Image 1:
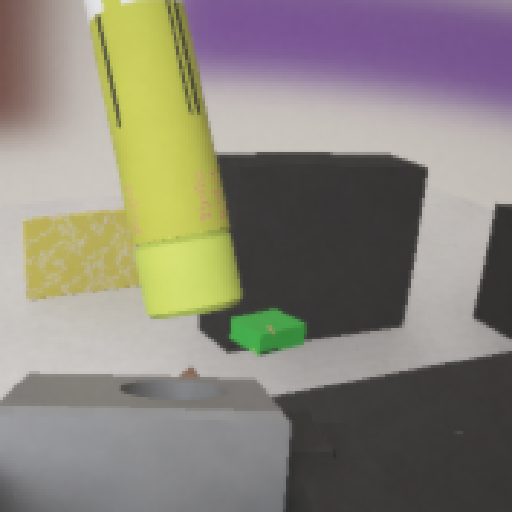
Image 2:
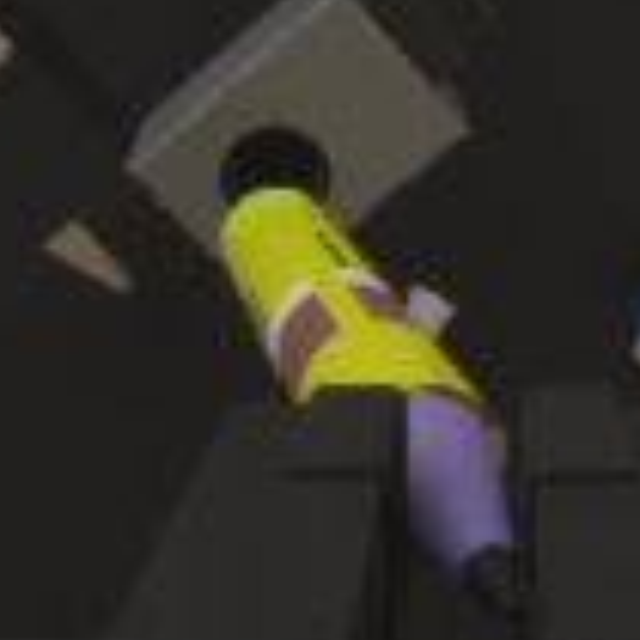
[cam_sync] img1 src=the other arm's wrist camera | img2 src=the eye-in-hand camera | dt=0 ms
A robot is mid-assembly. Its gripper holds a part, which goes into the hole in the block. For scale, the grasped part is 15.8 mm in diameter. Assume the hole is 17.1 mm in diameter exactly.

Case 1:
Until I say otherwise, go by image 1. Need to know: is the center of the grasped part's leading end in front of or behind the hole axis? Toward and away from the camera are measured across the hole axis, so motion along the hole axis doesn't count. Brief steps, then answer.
Image 1: leading end at (195, 311), hole at (173, 389)
Image 2: leading end at (274, 239), hole at (275, 179)
Let g be the gap along the axis, d the offset away from image 1's camera, and s the offset to the right in image 1
s ≈ 3.1 mm
In image 1 it looks 12.9 mm out along the axis: 0.98 g + 0.18 d = 12.9
In image 2 it looks 0.6 mm across the axis (right is positive): 0.69 d - 0.72 s = 0.6
Solving: g = 12.4 mm, d = 4.1 mm
Final answer: Behind
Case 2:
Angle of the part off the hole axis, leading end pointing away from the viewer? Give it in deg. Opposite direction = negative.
0
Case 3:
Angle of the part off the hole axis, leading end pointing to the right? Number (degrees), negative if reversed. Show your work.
Leading end at (195, 311)
50 mm back along its center line: (137, 18)
If it were straight, that would be at (204, 13)
The difference has a component of 66.7 px to the left
At about 6.19 px/mm, that's 66.7 / 6.19 = 10.8 mm
Its rear end leans asin(10.8 / 50) = 12° that way, so its leading end points to the right
Final answer: 12
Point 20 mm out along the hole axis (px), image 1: (177, 263)
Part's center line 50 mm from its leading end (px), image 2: (336, 335)
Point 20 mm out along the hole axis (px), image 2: (271, 225)
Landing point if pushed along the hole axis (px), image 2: (276, 211)
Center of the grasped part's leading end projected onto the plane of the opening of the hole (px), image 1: (192, 385)
